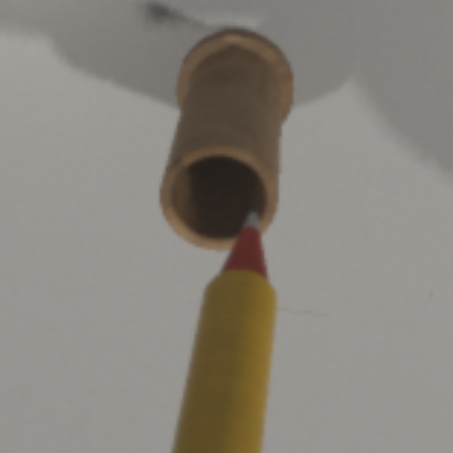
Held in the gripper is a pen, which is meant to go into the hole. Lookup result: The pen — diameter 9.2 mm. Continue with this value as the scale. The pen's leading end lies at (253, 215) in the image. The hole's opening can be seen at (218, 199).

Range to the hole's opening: 16.4 cm
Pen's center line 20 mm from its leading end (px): (239, 303)
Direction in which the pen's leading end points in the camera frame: [0.05, -0.46, 0.89]
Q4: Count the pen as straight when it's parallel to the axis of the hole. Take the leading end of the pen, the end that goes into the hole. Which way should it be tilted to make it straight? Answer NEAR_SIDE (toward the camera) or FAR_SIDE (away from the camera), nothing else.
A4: FAR_SIDE
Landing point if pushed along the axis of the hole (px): (254, 199)
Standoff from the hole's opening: 4.9 mm
